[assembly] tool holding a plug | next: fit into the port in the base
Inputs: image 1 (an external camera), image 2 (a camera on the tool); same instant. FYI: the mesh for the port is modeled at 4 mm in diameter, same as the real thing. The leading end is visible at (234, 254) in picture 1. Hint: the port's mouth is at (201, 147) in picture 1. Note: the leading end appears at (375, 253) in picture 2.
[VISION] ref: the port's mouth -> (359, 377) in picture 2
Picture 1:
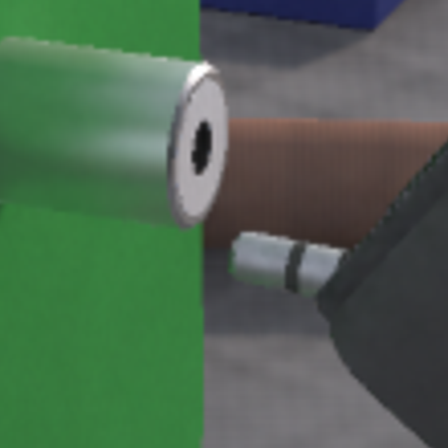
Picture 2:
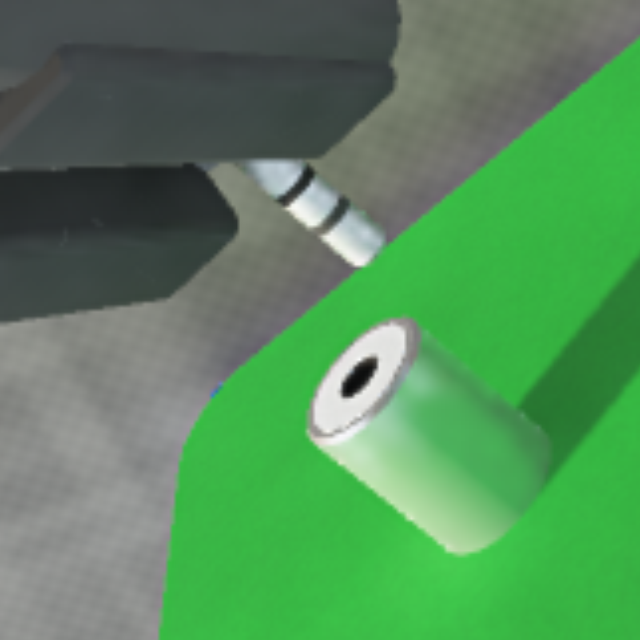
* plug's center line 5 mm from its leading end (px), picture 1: (303, 268)
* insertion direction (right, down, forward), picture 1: [-0.96, -0.16, 0.24]
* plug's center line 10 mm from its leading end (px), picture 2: (275, 168)
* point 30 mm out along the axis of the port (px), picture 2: (52, 122)
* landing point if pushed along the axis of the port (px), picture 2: (419, 291)
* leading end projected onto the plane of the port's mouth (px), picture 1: (169, 244)

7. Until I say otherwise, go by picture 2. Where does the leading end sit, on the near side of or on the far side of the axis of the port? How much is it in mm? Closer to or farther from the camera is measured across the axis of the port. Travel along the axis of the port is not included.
far side, 1.9 mm

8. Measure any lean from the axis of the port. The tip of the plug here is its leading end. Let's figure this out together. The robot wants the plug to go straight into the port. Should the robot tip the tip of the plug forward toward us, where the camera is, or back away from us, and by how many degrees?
Back away from us, 5 degrees.

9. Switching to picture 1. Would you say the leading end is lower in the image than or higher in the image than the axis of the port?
lower

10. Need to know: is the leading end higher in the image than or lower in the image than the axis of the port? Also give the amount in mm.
lower, 7.0 mm
